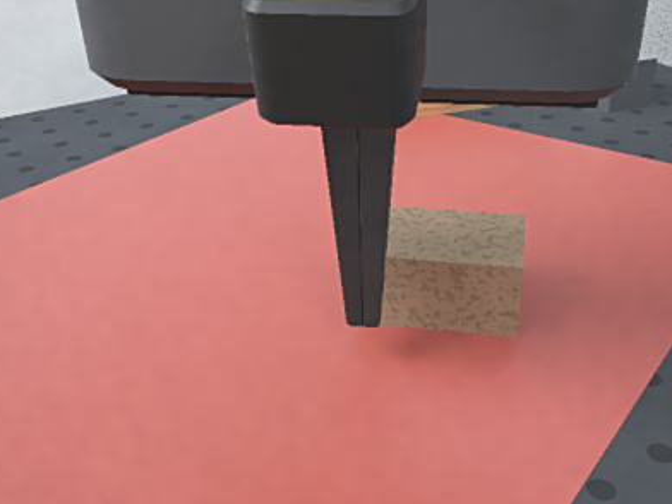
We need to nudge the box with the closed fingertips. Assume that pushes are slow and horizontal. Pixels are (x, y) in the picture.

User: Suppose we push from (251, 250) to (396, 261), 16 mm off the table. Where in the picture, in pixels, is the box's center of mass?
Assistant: (442, 267)

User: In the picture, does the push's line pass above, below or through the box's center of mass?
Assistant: Through it

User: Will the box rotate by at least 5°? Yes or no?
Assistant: No
